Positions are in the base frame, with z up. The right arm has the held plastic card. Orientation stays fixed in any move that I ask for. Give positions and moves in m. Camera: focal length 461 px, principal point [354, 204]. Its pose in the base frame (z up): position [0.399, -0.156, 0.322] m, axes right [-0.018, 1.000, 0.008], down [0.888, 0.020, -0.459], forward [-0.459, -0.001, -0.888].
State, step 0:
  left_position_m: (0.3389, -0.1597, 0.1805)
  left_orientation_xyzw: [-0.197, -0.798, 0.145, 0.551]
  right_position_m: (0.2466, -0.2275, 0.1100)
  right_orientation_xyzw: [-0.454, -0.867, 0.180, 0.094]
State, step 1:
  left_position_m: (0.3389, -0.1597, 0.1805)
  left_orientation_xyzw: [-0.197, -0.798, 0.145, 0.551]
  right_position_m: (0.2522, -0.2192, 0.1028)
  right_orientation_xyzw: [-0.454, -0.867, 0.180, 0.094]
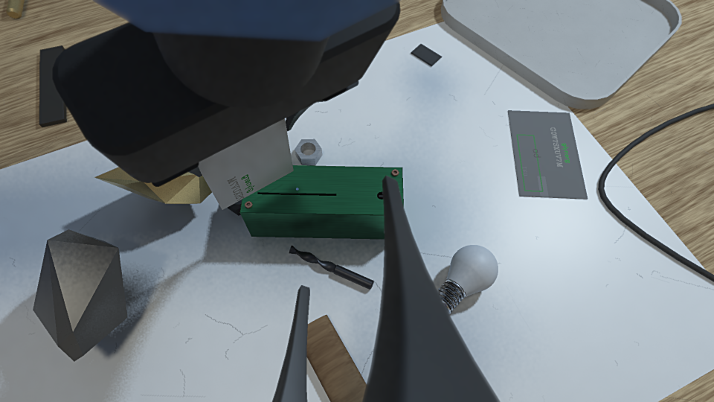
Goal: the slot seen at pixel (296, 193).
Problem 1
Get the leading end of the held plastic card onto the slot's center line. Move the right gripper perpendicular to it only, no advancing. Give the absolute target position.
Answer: (0.2495, -0.1946, 0.1028)
